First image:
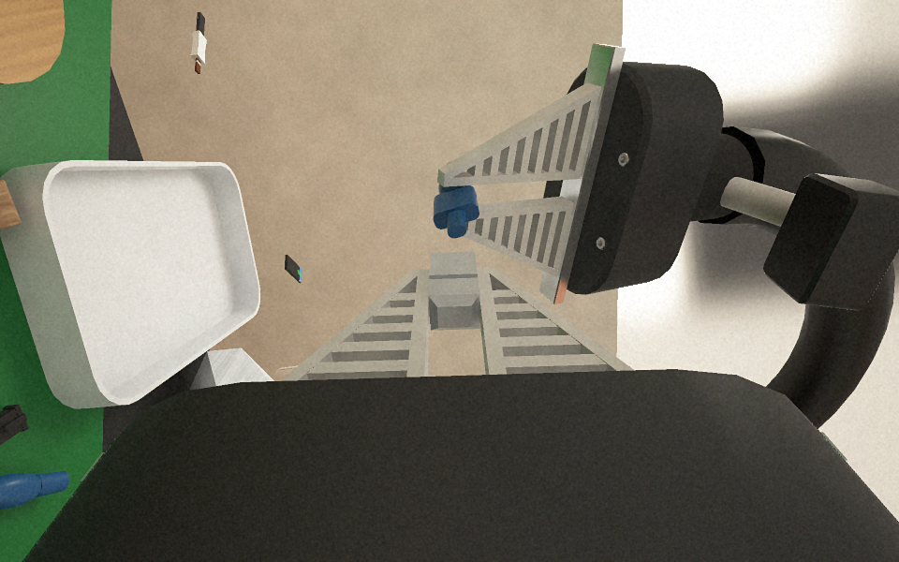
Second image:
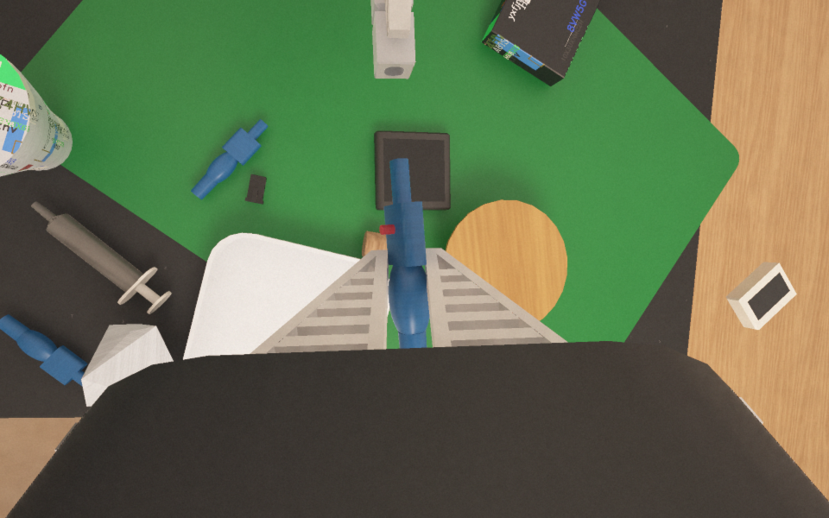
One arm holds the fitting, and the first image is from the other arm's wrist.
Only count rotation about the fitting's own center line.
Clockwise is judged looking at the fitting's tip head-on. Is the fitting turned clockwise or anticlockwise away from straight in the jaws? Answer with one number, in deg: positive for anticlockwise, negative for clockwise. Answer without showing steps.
23

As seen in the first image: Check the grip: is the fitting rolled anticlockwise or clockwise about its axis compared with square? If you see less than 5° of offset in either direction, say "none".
Anticlockwise

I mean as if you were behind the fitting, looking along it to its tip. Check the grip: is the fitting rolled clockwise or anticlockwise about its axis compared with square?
Clockwise

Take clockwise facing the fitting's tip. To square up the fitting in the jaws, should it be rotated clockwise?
Yes
